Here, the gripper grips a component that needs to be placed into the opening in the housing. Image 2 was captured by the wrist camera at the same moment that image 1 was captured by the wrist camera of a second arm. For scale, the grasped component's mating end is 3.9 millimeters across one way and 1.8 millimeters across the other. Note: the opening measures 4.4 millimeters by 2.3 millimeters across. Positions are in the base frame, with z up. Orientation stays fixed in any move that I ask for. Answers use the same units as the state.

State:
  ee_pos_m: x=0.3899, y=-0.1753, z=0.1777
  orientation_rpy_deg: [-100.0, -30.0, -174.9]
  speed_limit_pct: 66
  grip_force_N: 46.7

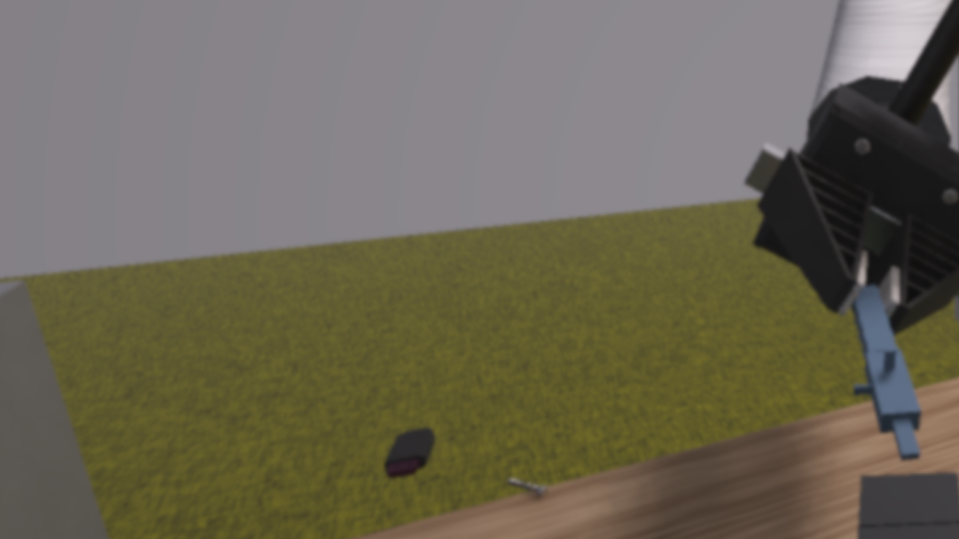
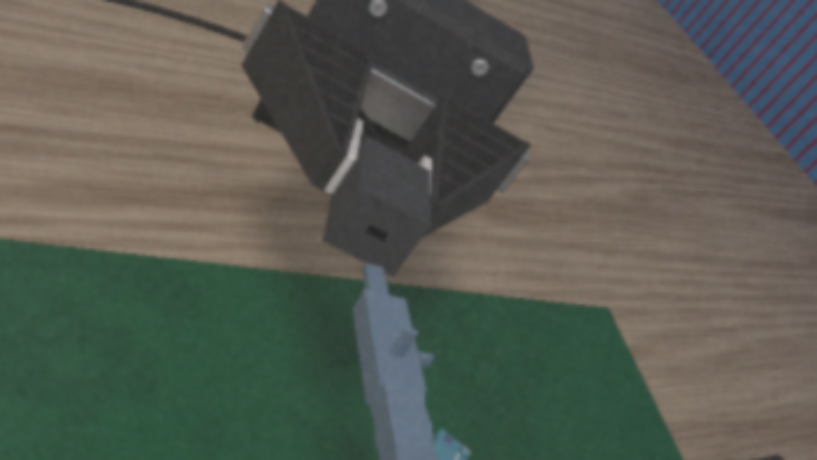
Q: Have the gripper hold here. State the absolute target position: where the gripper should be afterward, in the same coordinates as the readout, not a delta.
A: x=0.3899, y=-0.1753, z=0.1777

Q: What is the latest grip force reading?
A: 46.7 N
